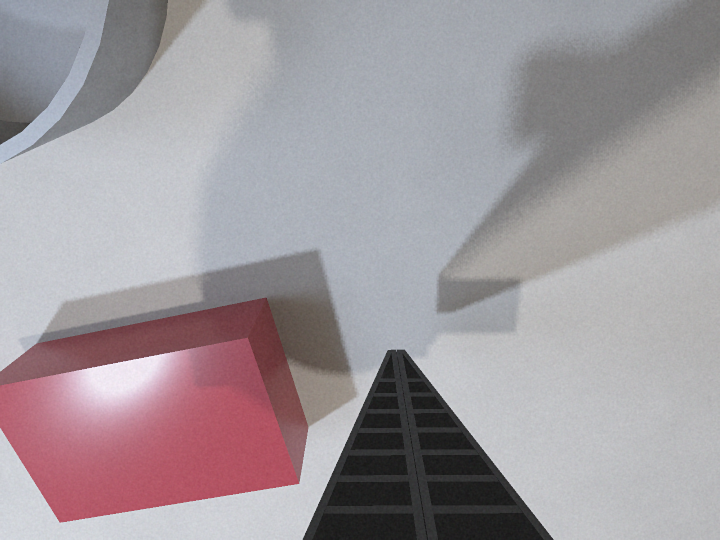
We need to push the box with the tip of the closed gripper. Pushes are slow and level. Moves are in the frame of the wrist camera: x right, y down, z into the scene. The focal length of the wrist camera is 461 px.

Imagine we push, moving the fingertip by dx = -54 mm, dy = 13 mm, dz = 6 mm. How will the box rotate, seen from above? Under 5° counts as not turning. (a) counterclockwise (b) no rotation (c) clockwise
b

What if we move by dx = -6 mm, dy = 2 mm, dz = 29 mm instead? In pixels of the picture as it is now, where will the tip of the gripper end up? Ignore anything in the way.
(375, 359)

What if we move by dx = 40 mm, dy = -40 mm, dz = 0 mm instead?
(513, 251)
